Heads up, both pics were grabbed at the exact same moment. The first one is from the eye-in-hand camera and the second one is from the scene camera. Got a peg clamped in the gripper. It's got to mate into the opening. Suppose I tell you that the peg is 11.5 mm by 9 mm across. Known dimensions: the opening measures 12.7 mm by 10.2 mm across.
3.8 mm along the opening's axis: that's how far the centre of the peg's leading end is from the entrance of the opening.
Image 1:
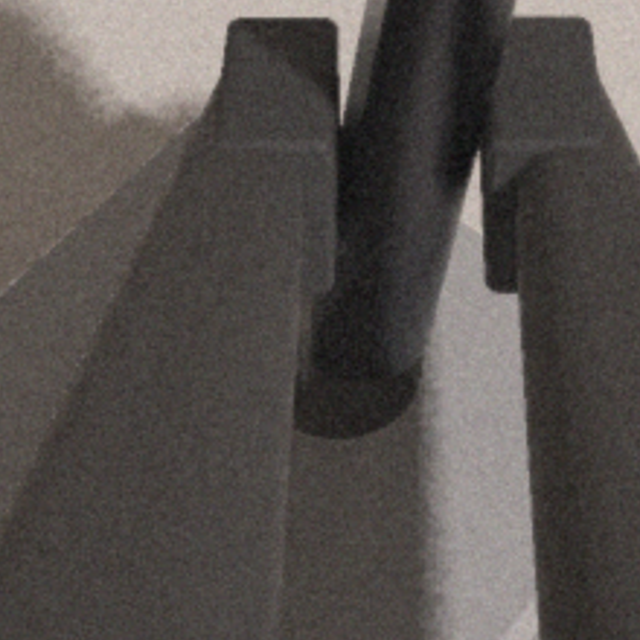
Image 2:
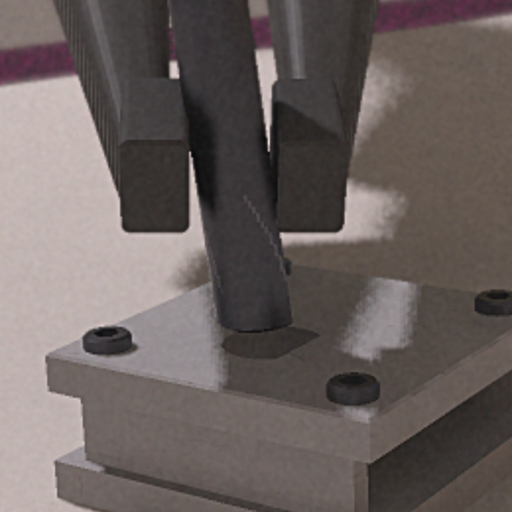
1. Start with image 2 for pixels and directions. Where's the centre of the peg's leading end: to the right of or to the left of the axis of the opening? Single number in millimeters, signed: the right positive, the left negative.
-1

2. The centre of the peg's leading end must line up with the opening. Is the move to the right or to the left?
Right

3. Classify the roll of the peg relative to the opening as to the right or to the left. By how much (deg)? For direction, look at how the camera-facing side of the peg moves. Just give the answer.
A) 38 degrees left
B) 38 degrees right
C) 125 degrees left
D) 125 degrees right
B

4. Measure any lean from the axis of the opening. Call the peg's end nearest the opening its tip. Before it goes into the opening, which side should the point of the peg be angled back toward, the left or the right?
It should be angled back toward the left.

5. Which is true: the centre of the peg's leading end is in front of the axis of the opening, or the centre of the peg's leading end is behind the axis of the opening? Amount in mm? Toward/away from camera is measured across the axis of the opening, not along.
In front, 1 mm

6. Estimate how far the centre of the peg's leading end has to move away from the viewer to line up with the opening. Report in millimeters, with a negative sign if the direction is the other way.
1

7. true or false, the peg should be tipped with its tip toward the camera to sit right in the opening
true

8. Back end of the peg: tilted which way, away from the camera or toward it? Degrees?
Toward the camera, 2°
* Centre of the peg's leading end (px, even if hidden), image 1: [354, 319]
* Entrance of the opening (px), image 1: [338, 364]
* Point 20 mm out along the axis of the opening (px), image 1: [348, 200]
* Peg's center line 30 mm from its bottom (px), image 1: [415, 48]
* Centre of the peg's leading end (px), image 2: [263, 317]
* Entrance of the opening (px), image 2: [272, 342]
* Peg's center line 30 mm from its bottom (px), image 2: [229, 77]
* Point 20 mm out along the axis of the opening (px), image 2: [266, 185]
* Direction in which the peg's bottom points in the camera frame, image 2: [0.12, 0.93, 0.35]
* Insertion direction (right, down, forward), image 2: [0.03, 0.95, 0.32]
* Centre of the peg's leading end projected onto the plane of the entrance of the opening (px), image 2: [264, 346]
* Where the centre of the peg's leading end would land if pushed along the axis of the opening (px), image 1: [352, 349]

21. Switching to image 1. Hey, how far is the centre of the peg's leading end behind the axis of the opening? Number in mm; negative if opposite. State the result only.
1

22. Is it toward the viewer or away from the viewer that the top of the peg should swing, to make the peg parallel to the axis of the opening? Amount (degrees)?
Toward, 2 degrees

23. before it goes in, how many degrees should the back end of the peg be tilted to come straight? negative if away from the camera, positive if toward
+2°
